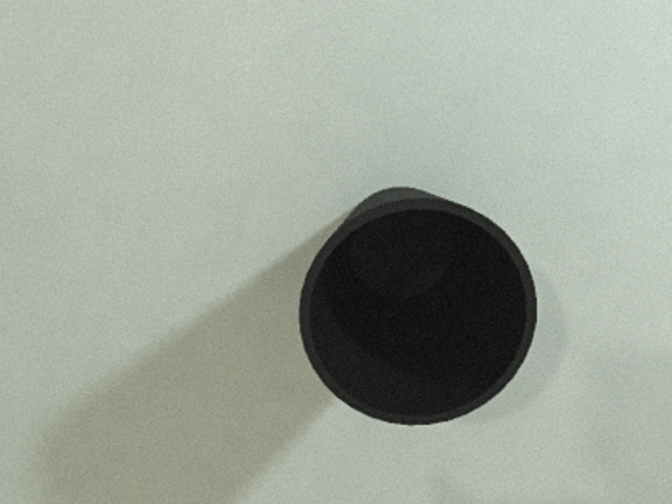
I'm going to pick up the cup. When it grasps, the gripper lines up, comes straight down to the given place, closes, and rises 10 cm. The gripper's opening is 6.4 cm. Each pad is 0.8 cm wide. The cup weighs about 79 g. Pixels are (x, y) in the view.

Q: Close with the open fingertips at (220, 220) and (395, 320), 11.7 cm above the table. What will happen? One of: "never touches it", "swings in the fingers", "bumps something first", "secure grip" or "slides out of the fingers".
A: never touches it
